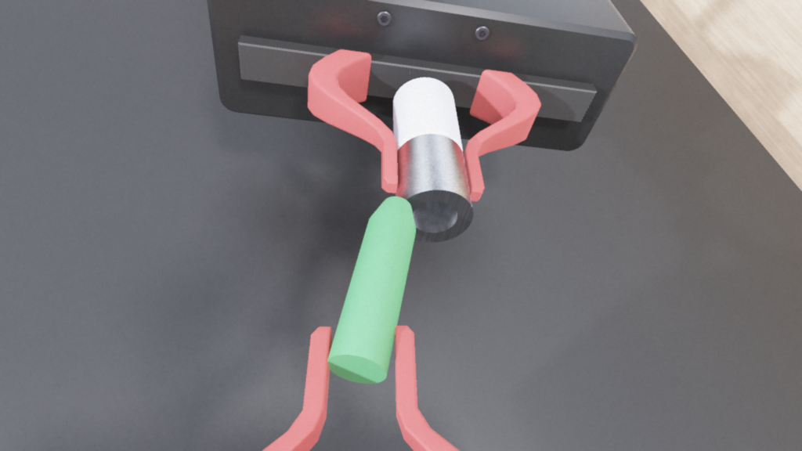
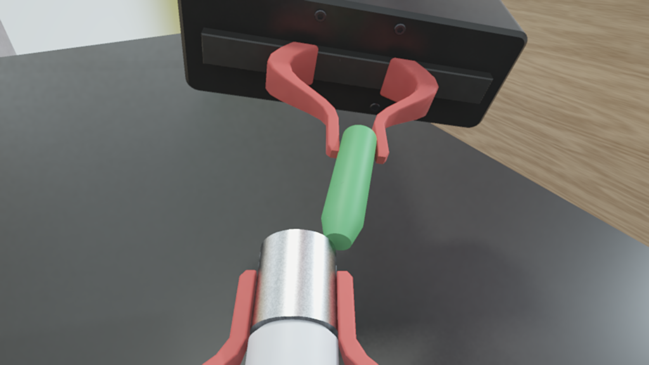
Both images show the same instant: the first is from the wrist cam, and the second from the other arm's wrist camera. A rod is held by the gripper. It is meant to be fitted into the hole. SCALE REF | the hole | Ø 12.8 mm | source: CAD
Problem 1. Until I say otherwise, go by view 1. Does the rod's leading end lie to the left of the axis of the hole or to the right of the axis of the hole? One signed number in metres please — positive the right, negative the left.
-0.0100
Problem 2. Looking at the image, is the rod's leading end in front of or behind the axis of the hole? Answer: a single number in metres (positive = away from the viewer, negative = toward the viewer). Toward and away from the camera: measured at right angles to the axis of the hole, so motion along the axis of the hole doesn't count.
-0.0062
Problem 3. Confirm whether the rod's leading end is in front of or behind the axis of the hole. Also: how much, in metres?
In front, 0.0062 m
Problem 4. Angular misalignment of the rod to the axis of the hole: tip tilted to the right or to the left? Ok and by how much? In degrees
Right, 11°
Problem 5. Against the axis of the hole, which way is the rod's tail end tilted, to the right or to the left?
Left
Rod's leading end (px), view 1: (397, 206)
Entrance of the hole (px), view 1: (434, 217)
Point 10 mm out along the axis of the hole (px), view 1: (437, 245)
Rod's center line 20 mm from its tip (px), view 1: (382, 265)
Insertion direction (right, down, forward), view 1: [-0.03, -0.74, 0.67]
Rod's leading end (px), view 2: (337, 241)
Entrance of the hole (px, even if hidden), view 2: (298, 251)
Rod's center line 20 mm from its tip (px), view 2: (348, 191)
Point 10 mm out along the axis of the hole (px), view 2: (299, 223)
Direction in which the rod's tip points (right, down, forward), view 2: [-0.19, 0.69, -0.69]
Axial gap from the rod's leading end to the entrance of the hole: 0.0009 m
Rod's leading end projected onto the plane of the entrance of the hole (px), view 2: (337, 244)
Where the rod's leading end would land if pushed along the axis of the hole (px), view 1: (397, 204)
